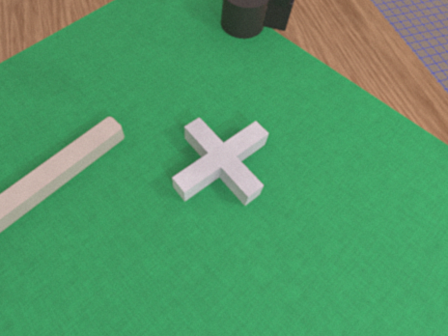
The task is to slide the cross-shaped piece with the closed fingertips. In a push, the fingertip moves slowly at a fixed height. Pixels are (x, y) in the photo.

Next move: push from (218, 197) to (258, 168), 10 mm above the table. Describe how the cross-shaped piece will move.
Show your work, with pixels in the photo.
In the photo, it goes mostly right.
The center of mass is at (221, 160).
The push's line passes below the center of mass.
Pushing right, below the center of mass, turns it counterclockwise.
Answer: It slides, and turns counterclockwise by about 40° (seen from above).
